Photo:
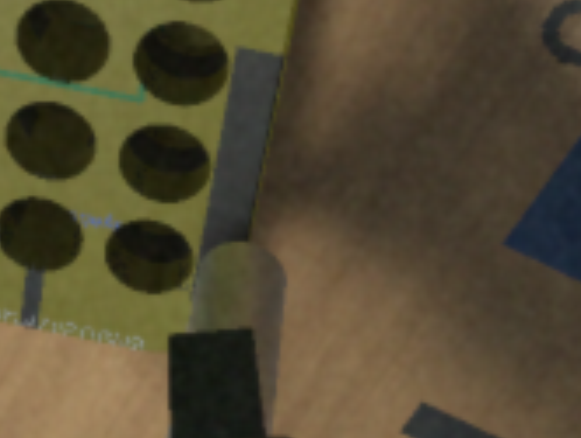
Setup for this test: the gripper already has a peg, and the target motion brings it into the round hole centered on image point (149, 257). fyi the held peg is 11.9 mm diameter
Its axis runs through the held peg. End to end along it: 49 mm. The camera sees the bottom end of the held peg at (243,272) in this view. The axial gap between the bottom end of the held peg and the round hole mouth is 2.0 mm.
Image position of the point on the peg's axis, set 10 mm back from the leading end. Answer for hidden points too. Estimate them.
(235,324)
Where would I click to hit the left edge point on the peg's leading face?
(207,265)
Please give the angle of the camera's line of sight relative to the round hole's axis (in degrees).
40°
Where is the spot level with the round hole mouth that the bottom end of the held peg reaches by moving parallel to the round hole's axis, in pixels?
(244,263)
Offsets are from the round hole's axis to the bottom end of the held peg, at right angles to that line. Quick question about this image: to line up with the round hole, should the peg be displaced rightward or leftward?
It should be displaced leftward.
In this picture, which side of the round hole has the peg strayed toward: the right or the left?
It has strayed toward the right.
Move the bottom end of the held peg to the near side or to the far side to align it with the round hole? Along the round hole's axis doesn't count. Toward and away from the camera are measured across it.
Far side
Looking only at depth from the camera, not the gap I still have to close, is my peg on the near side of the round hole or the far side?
It's on the near side.
